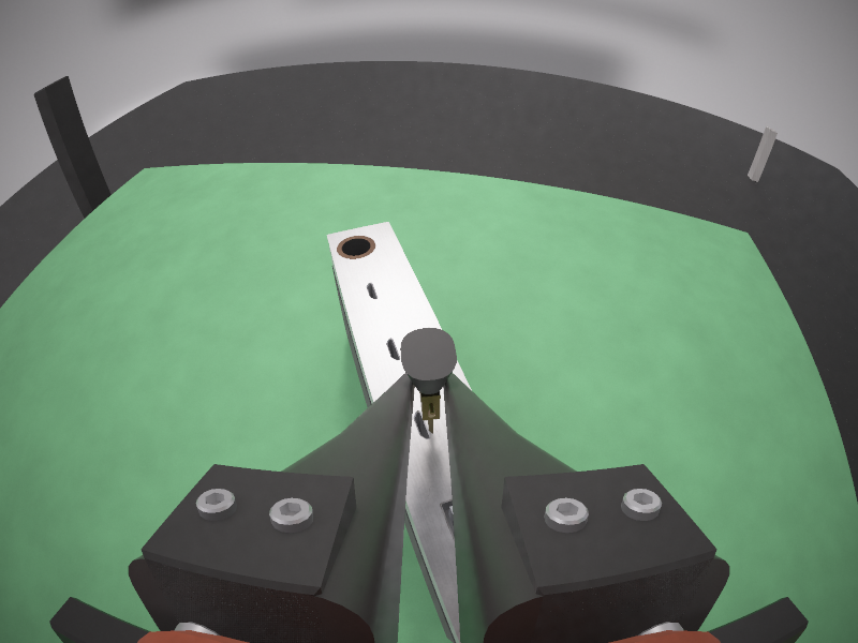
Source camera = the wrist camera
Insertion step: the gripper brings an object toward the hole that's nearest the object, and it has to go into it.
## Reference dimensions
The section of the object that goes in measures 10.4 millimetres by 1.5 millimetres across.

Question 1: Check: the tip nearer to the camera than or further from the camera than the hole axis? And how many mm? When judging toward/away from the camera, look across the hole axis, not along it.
0.3 mm further
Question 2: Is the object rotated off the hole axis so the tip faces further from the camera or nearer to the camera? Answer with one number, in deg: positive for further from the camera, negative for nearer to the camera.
4
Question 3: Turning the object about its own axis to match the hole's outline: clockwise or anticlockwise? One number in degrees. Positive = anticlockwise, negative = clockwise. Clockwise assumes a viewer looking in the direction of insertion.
13
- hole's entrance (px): (421, 425)
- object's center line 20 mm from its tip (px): (429, 395)
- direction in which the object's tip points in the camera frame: [0.01, 0.63, 0.78]
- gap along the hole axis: 1.9 mm
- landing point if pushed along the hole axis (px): (429, 424)
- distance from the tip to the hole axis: 3.2 mm
